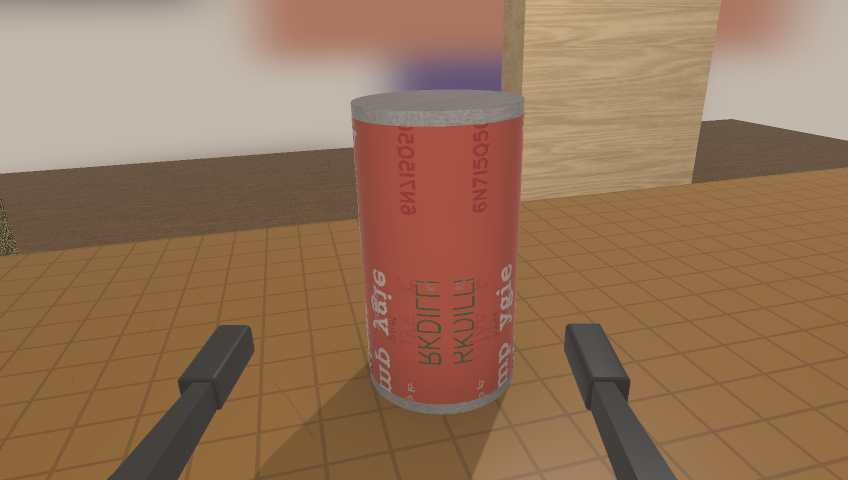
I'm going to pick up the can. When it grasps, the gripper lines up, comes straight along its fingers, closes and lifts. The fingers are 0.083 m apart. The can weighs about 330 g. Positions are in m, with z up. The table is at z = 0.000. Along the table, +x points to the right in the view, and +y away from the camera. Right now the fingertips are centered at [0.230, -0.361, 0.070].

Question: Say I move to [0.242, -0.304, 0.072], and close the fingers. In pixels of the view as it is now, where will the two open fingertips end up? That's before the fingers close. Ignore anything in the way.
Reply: [331, 250] and [559, 248]

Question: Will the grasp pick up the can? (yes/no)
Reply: no

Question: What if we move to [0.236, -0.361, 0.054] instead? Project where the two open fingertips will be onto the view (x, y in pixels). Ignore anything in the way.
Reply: [280, 387] and [578, 387]

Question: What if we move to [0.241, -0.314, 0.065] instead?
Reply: [323, 280] and [559, 278]
